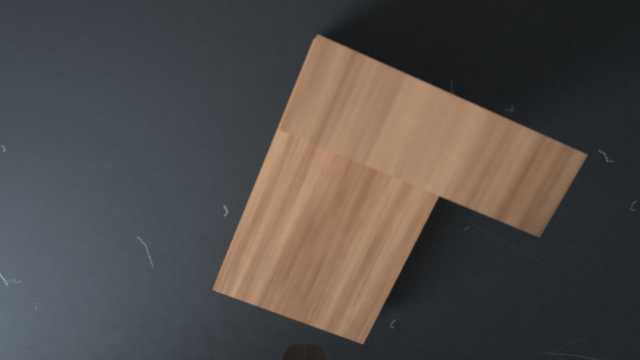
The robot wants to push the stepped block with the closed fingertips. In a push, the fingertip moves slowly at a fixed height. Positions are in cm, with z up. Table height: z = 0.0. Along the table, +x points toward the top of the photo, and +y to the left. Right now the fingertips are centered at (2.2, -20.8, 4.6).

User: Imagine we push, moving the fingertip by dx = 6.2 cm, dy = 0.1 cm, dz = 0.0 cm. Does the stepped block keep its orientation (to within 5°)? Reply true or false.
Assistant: false

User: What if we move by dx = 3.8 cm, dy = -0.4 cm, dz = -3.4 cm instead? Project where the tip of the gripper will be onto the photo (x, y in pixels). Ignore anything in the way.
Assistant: (319, 155)

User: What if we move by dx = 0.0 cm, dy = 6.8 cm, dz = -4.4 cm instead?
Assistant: (85, 269)
